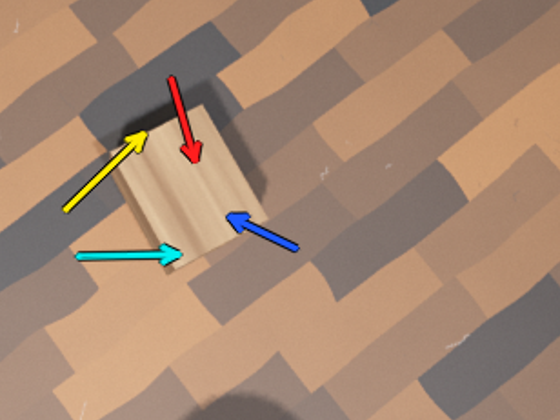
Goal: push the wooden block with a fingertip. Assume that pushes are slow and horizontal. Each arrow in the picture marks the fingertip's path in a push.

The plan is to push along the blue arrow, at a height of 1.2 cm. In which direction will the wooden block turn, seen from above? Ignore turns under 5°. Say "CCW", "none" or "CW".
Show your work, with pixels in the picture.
The push goes from (295, 248) to (230, 216).
In the picture, it goes mostly left.
The center of mass is at (183, 193).
The push's line passes through the center of mass.
Pushing left, through the center of mass, slides it with almost no turn.
Answer: none
